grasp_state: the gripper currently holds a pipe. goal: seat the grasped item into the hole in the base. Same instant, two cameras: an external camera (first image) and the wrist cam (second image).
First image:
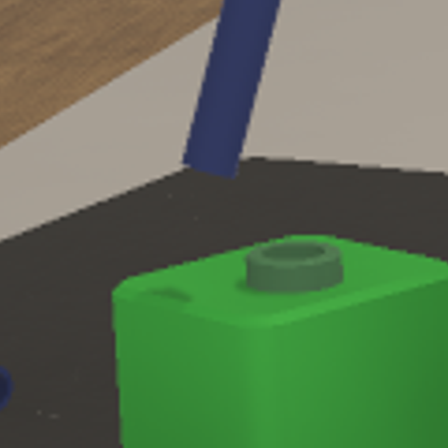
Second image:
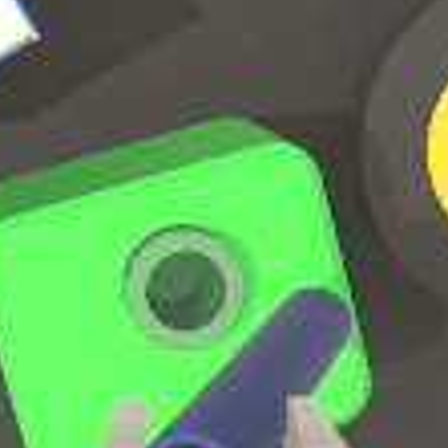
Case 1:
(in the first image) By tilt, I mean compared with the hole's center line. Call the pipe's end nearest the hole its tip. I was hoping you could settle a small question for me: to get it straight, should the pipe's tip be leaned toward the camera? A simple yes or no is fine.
No
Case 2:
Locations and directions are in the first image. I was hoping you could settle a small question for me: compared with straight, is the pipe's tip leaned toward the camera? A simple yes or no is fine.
Yes
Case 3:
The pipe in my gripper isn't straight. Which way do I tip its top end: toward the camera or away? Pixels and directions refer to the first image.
Toward the camera.
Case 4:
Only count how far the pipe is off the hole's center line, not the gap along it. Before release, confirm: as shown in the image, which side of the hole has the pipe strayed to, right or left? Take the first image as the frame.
Left
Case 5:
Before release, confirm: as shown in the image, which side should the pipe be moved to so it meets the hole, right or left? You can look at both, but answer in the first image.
Right
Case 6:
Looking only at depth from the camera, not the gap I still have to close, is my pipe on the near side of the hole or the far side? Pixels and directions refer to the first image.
It's on the near side.
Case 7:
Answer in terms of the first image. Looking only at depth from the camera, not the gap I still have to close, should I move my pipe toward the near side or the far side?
Toward the far side.
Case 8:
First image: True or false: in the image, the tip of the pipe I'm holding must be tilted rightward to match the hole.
True
